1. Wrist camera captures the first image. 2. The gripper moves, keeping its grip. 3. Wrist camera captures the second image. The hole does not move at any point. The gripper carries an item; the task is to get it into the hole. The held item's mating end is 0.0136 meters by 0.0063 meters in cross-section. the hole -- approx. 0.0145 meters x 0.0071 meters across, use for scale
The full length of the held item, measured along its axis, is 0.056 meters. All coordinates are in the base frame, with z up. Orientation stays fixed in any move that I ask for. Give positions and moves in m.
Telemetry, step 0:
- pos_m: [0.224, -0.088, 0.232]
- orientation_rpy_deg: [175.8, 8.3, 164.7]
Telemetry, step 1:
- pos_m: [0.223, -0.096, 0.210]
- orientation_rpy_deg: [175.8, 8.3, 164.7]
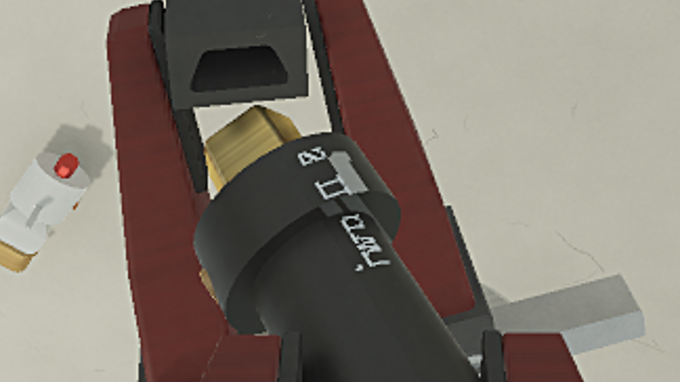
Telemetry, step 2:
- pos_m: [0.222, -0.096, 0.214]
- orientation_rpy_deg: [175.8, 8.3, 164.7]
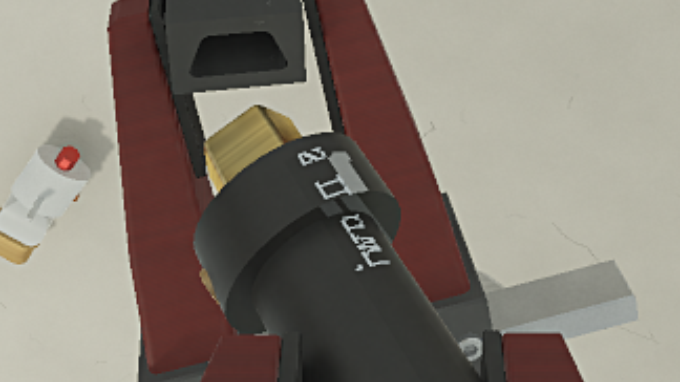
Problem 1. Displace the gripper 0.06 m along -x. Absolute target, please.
[0.162, -0.096, 0.214]
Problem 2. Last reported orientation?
[175.8, 8.3, 164.7]
